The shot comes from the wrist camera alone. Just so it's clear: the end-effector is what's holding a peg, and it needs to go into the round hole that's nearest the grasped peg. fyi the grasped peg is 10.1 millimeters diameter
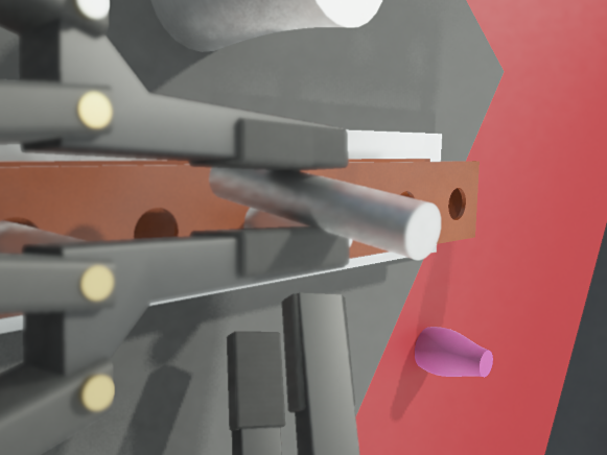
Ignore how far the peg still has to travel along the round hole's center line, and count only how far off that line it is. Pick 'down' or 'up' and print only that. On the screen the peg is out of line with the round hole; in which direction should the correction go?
down
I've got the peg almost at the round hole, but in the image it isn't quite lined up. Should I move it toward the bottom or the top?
bottom
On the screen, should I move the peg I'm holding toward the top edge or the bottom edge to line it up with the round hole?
bottom
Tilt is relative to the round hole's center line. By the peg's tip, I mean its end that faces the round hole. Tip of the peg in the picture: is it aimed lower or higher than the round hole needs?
higher
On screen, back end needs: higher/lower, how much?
Higher, 6°
